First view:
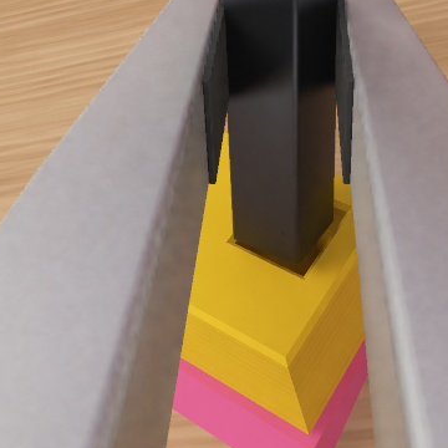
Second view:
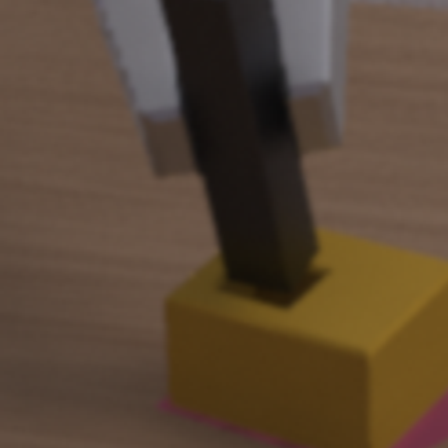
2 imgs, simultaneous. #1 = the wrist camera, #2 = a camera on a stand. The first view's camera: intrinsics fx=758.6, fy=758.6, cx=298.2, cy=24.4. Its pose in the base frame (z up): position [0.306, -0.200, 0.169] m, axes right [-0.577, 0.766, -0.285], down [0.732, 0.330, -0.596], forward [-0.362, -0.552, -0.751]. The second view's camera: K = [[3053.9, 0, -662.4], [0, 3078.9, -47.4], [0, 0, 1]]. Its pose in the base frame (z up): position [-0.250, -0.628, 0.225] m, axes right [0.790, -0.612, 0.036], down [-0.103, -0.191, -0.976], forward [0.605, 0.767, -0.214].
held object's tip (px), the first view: (283, 228)
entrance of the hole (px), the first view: (290, 224)
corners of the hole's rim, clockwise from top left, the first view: (279, 181), (346, 209), (302, 273), (233, 240)
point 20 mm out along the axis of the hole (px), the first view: (273, 157)
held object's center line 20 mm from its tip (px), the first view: (283, 143)
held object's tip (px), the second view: (272, 263)
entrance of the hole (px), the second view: (269, 279)
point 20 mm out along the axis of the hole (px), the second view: (266, 193)
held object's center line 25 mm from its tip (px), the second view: (252, 173)
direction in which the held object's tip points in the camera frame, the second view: [0.33, 0.78, 0.53]
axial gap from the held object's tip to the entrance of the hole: 2.2 mm
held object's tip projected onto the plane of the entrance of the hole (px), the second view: (273, 273)
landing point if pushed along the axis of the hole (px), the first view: (285, 234)
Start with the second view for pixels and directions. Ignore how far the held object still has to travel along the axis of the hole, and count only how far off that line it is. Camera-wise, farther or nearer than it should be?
Farther
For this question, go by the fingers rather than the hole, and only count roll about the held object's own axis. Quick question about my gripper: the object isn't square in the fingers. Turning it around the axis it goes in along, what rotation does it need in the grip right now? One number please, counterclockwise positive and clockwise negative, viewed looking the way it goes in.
30°
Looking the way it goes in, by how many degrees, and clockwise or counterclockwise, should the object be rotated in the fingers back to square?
It should be rotated 30° counterclockwise back to square.
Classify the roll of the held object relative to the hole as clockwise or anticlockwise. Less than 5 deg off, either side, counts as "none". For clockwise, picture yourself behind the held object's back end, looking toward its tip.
none
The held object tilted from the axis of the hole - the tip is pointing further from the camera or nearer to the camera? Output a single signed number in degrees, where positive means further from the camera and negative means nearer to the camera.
13
